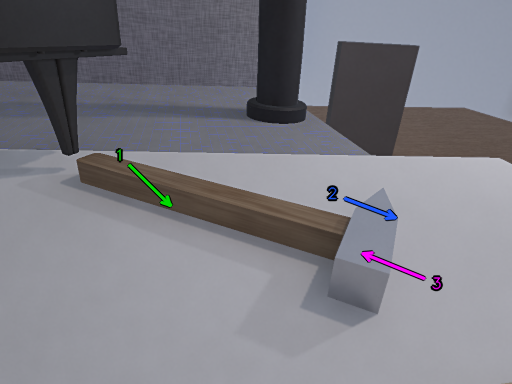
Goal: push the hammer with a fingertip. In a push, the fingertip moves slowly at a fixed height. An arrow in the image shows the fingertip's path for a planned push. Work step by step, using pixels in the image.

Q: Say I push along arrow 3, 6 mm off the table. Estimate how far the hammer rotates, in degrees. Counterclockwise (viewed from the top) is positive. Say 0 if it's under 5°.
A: Center of mass: (341, 237)
Path: (424, 278) to (363, 253)
Looking along the push, its line passes 1 mm right of the center of mass.
That leaves almost no lever to turn it.
Answer: 0
